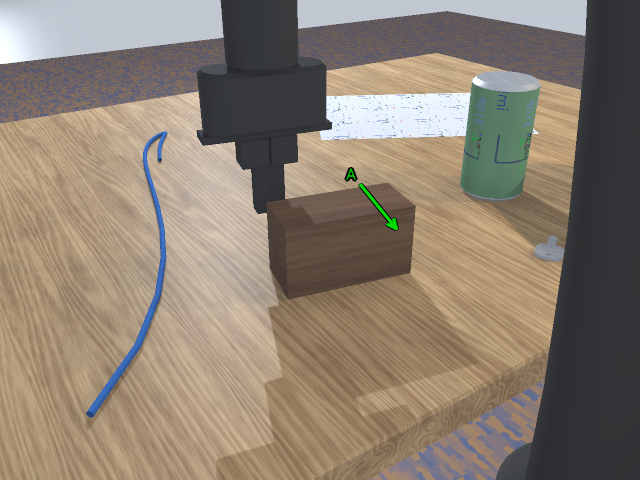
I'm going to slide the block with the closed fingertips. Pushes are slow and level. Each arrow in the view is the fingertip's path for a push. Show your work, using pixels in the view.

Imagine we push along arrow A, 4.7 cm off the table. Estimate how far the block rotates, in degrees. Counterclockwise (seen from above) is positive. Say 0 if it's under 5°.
Center of mass: (340, 238)
Path: (360, 185) to (395, 228)
Looking along the push, its line passes 4.0 cm left of the center of mass.
Pushing on the left turns it clockwise.
Answer: -45
